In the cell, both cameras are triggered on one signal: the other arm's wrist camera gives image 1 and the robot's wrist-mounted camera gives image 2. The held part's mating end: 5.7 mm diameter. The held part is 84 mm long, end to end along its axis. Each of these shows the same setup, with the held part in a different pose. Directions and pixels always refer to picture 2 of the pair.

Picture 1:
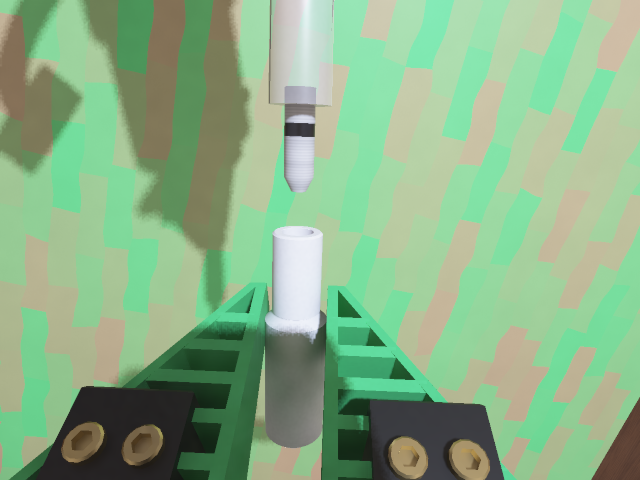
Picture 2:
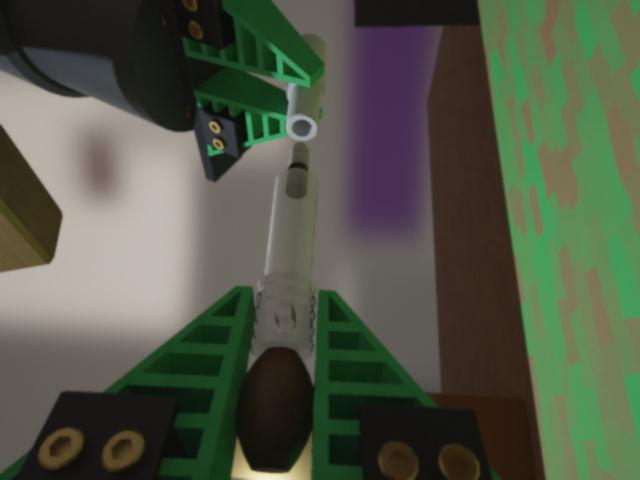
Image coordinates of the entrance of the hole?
(302, 128)

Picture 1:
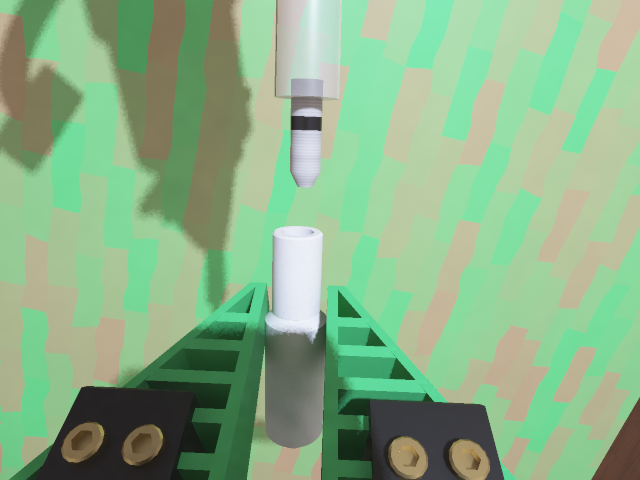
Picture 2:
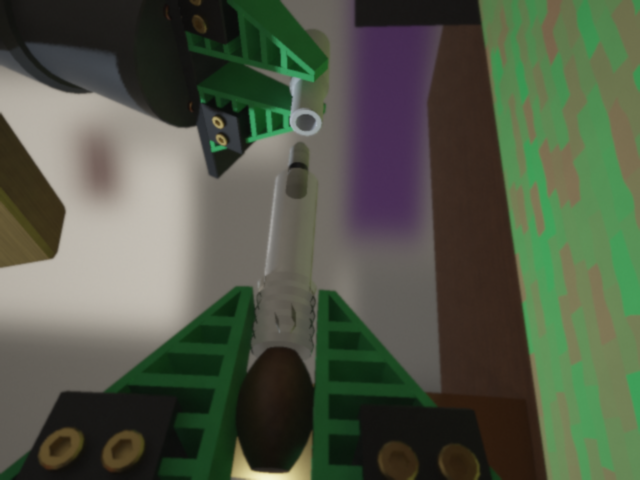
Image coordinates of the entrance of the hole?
(306, 122)

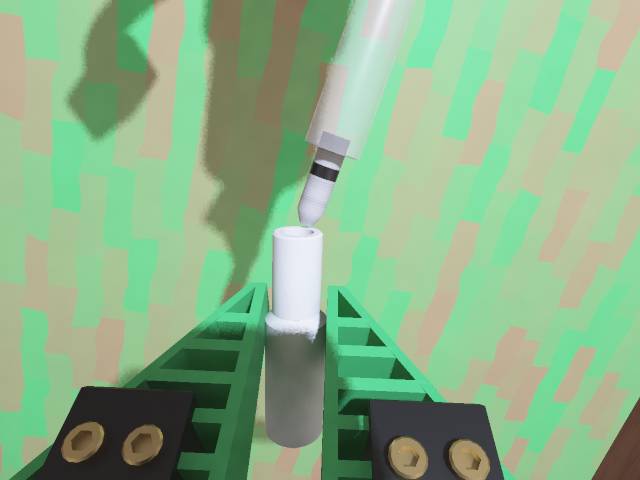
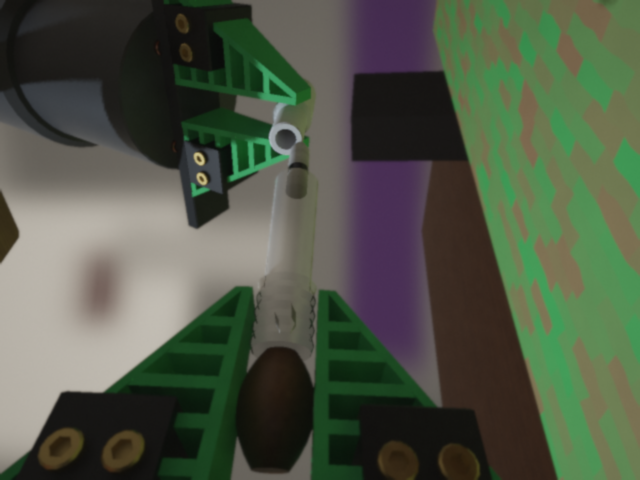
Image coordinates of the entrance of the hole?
(286, 139)

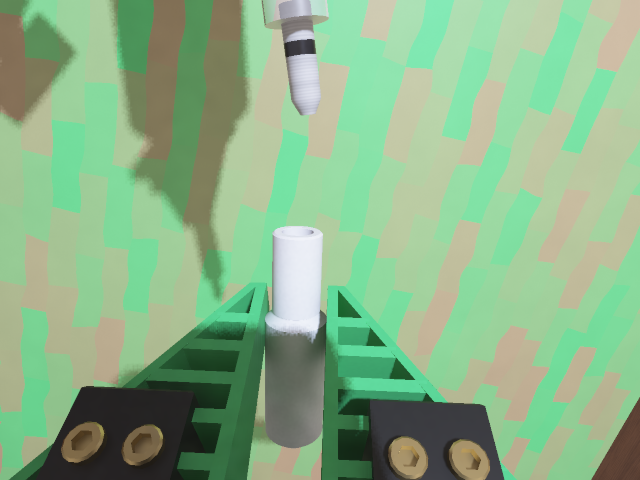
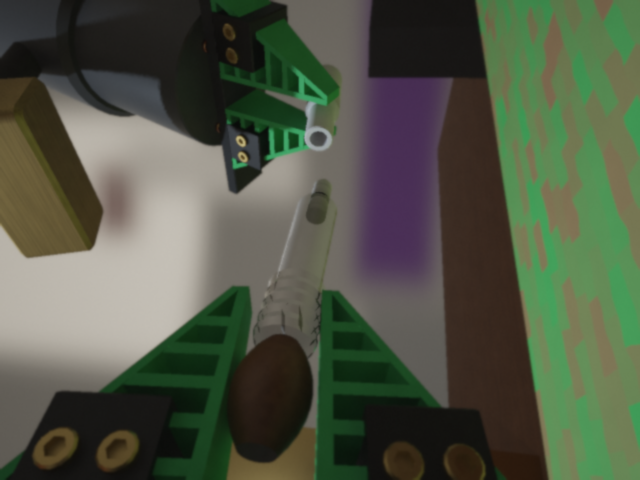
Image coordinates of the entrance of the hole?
(318, 139)
